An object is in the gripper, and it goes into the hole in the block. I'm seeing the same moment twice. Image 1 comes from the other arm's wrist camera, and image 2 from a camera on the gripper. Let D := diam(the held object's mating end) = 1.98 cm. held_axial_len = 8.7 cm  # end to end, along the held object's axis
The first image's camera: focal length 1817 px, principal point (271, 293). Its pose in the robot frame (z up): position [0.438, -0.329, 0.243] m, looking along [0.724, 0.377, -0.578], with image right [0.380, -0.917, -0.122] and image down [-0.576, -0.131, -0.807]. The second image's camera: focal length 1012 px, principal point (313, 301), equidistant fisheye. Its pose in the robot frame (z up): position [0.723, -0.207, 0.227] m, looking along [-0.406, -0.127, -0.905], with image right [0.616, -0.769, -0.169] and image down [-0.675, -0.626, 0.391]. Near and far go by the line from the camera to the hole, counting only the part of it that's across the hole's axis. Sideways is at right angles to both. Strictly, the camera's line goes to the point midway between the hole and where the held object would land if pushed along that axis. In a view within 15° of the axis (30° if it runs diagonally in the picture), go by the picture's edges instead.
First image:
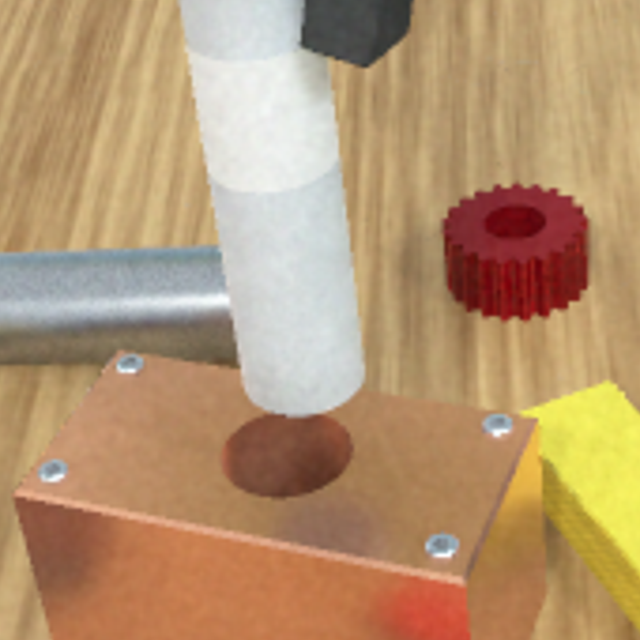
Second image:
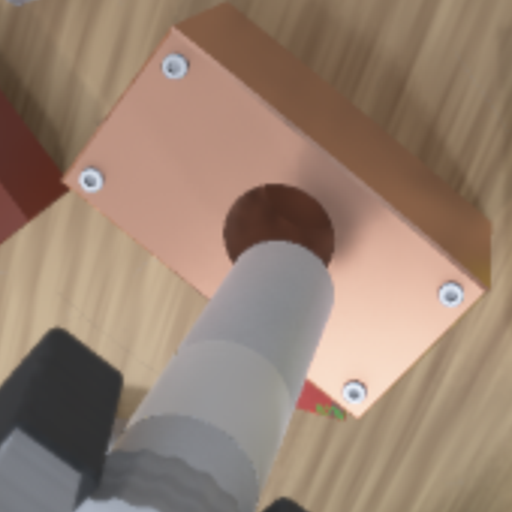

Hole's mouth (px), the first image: (286, 452)
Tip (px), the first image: (304, 381)
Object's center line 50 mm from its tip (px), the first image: (266, 115)
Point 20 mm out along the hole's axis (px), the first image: (272, 359)
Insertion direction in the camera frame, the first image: [0.12, 0.81, 0.58]
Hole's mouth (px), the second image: (278, 238)
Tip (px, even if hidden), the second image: (281, 289)
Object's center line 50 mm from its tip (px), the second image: (211, 426)
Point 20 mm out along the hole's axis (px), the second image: (256, 275)
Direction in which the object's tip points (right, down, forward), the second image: [0.17, -0.39, 0.91]
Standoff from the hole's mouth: 16.9 mm
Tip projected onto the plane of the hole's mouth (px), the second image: (298, 257)
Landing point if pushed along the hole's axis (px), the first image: (316, 459)

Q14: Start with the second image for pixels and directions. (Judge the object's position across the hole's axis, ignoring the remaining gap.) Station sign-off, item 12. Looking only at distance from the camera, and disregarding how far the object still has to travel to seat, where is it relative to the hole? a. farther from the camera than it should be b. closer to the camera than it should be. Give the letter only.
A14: a

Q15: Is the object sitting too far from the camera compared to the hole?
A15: Yes

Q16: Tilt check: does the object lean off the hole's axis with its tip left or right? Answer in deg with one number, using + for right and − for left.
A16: 0
